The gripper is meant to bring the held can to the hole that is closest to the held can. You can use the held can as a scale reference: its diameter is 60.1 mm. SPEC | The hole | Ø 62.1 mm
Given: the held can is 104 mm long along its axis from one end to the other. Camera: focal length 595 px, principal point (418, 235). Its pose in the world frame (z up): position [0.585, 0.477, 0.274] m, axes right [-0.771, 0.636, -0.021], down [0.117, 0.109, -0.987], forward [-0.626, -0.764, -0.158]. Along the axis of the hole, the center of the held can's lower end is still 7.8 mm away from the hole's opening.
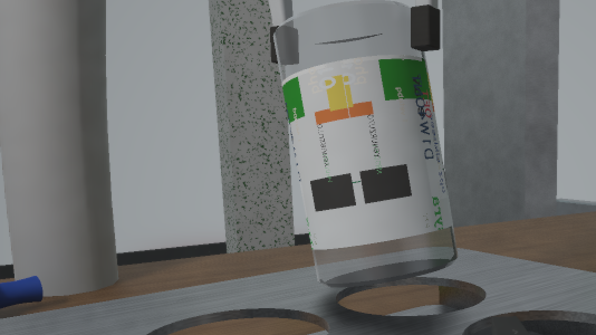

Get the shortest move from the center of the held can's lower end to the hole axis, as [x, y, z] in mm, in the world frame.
[-2.3, 12.0, 0.0]
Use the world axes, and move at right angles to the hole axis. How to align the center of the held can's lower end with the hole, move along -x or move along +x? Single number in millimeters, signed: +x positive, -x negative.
-2.3
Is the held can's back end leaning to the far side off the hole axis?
yes
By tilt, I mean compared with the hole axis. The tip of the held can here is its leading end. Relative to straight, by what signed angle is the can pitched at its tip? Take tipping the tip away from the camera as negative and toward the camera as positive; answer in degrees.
+5°
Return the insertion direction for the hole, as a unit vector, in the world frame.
[0.00, 0.00, -1.00]
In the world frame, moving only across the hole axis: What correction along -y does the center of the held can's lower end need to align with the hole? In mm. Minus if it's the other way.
-12.0
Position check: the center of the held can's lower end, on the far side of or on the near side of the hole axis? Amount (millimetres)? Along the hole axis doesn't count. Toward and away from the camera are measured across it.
8.1 mm to the far side
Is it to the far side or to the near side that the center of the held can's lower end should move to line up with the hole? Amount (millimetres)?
8.1 mm to the near side
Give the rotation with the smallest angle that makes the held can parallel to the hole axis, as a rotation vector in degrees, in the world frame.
[-9, -4, 0]
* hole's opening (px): (411, 294)
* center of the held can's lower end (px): (388, 272)
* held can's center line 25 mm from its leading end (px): (378, 214)
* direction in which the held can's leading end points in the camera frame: [0.16, 0.98, 0.08]
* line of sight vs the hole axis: 75 degrees
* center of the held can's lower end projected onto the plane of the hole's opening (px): (389, 289)
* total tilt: 9 degrees
